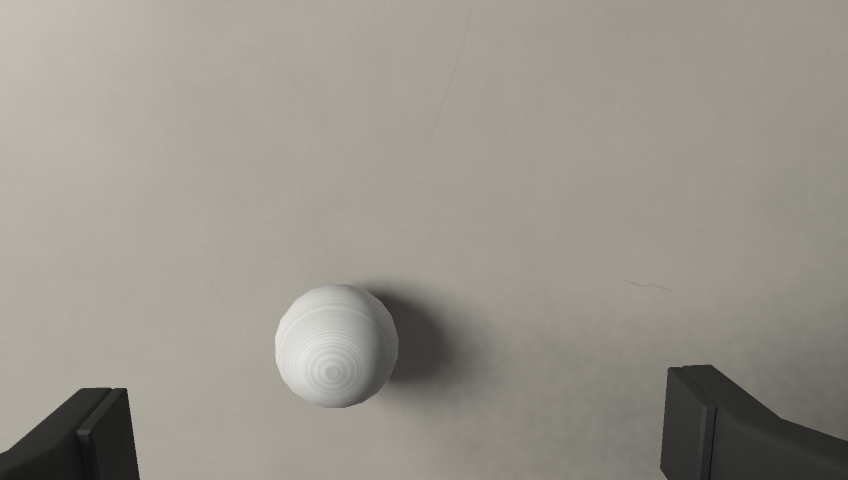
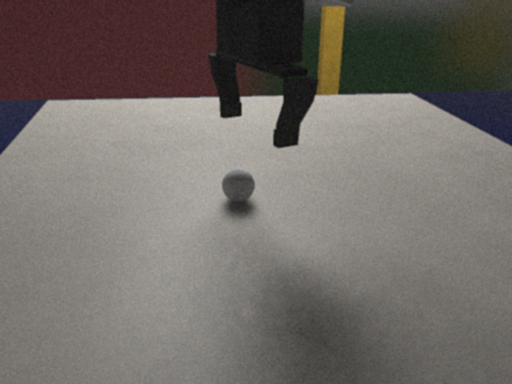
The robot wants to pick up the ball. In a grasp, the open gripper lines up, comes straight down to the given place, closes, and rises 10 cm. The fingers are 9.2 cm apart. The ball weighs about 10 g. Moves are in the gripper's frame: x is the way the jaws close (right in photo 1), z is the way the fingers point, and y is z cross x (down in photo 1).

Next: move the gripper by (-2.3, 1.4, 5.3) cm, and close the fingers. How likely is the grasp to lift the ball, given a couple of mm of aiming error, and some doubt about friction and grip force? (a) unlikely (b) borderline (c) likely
b
